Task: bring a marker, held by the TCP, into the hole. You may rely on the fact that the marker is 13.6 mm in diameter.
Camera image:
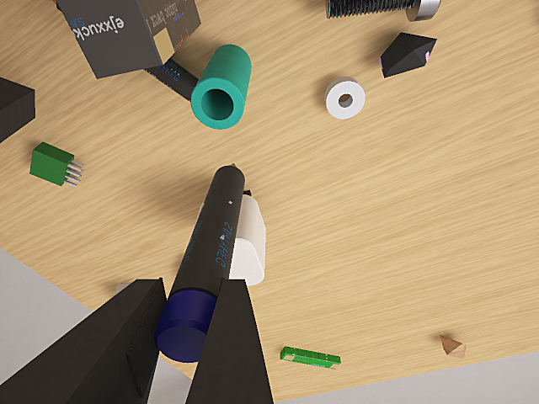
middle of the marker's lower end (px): (233, 164)
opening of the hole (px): (217, 105)
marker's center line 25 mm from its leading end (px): (227, 187)
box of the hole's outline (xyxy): [201, 88, 233, 120]
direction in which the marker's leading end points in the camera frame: [0.00, -0.48, 0.88]
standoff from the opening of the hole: 2.0 mm
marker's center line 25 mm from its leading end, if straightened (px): (227, 195)
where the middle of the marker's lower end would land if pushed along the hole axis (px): (233, 162)

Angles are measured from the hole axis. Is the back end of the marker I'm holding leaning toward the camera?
Yes.

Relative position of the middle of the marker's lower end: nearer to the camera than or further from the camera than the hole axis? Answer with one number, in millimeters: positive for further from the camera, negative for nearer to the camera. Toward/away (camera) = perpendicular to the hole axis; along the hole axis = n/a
25.9

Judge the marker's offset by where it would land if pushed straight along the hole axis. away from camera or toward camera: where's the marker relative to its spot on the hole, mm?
away from camera, 25.9 mm

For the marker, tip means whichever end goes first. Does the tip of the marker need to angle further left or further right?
Further left

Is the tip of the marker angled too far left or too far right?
Too far right
